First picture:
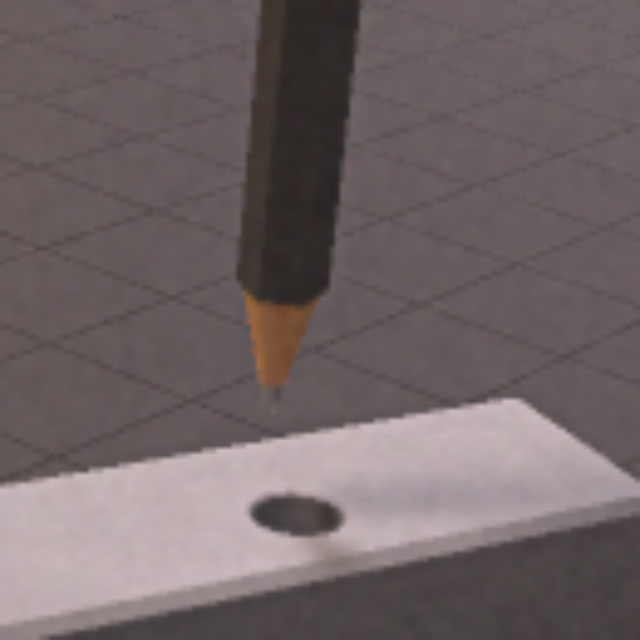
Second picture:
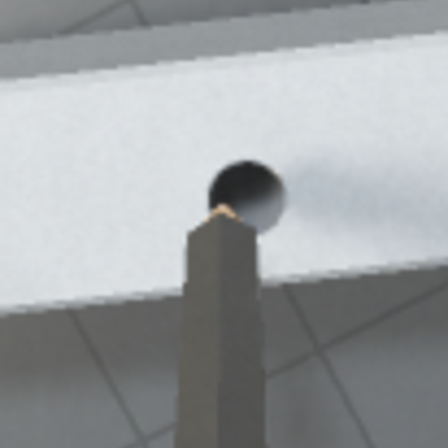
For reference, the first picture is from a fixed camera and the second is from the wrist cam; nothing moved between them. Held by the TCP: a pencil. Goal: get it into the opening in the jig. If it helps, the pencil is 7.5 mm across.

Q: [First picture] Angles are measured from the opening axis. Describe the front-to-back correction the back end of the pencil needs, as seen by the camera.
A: Leaning away from the camera

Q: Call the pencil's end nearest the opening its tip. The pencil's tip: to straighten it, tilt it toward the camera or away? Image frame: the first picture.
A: Toward, by 7°.

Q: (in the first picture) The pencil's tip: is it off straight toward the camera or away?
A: Away, by 7°.

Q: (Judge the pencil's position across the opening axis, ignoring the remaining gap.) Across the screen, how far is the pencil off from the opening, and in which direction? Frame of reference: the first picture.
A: 3.0 mm to the left

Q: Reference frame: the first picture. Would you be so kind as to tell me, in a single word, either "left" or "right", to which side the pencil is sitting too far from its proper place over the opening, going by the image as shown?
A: left

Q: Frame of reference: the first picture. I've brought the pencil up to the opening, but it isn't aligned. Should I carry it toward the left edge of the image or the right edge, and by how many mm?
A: The right edge, 3.0 mm

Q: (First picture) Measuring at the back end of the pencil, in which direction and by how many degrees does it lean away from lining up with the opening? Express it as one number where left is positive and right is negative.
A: -2°

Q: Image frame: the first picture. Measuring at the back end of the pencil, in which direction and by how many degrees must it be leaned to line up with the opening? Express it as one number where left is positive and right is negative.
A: +2°

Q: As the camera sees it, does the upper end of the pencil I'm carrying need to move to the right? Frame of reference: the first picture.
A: No
